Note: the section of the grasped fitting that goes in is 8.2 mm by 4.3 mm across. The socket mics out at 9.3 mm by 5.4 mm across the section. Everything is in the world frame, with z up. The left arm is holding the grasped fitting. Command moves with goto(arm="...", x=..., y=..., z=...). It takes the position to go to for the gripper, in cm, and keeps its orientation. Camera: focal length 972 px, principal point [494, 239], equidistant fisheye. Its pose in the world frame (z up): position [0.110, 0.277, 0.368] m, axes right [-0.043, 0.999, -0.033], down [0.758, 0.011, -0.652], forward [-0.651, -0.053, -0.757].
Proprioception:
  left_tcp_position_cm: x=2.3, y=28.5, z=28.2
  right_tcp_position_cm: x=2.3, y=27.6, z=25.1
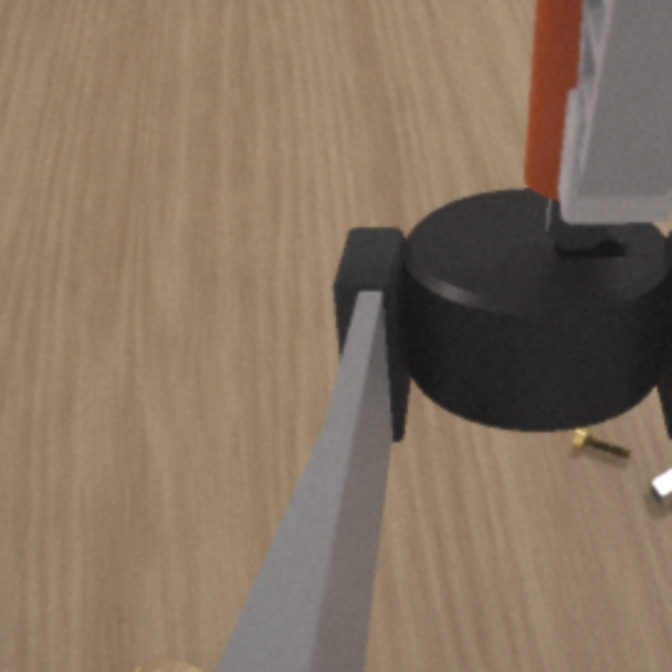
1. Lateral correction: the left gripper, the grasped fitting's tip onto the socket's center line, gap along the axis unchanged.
goto(arm="left", x=2.3, y=28.7, z=28.2)
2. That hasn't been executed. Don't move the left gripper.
goto(arm="left", x=2.3, y=28.5, z=28.2)
